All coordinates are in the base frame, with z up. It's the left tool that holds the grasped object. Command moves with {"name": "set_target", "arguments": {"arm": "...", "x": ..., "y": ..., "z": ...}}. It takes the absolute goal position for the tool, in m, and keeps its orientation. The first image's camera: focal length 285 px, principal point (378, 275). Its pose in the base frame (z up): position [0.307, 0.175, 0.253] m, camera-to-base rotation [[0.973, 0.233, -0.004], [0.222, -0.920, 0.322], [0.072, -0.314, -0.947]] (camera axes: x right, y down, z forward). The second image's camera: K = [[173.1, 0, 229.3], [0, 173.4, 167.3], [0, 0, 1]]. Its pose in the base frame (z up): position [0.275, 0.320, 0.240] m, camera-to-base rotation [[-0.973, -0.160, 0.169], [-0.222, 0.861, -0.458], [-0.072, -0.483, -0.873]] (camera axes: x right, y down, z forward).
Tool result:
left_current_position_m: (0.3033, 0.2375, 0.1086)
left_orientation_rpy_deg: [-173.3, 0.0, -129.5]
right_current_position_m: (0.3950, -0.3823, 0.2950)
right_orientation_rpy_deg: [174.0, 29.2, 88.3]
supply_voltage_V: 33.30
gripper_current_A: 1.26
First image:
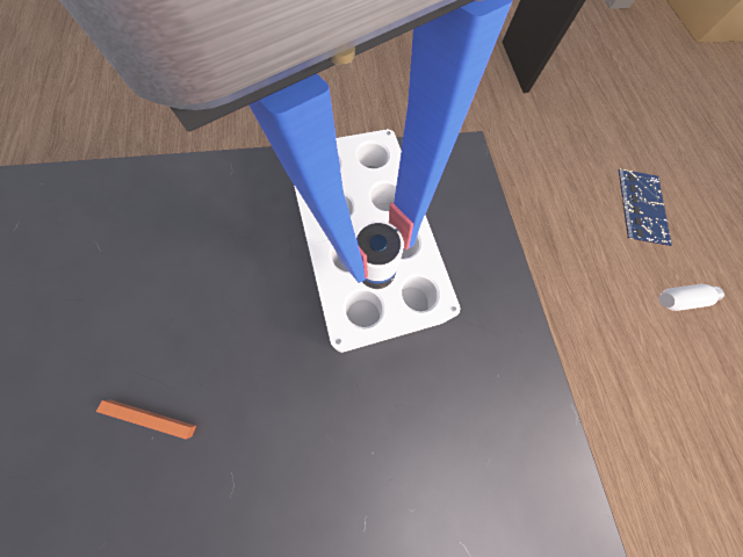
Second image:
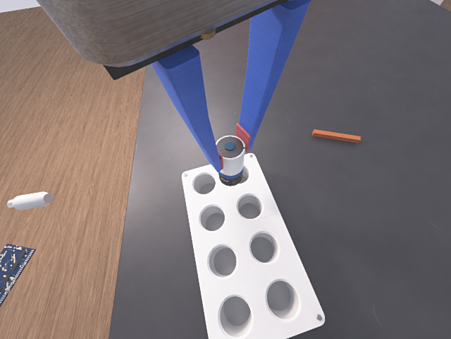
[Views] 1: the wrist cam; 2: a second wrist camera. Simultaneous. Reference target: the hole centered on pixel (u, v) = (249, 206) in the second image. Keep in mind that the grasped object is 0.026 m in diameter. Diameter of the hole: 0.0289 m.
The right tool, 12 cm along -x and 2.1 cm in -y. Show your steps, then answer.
Now at (0.3950, -0.3823, 0.2950)
Move by (-0.1200, -0.0210, 0.0000)
x: 0.3950 - 0.1200 = 0.2750
y: -0.3823 - 0.0210 = -0.4033
z: 0.2950 + 0.0000 = 0.2950
Answer: {"name": "set_target", "arguments": {"arm": "right", "x": 0.2750, "y": -0.4033, "z": 0.2950}}
